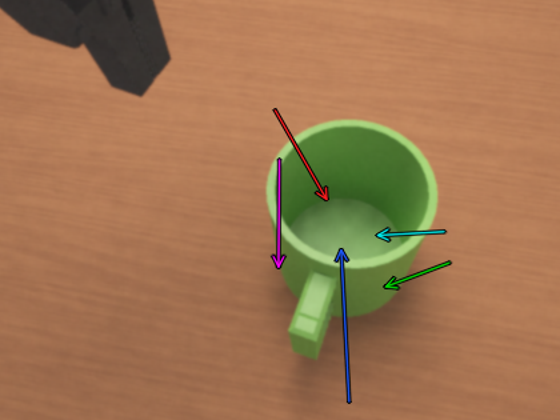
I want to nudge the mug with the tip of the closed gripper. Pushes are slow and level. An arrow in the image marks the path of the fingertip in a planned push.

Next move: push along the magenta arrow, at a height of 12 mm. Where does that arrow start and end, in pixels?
From (279, 159) to (278, 266)

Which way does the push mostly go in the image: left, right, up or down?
down

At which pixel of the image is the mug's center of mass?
(342, 239)

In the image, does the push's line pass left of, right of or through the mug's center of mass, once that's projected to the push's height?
Left of it

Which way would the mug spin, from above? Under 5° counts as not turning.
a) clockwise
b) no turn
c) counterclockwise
c
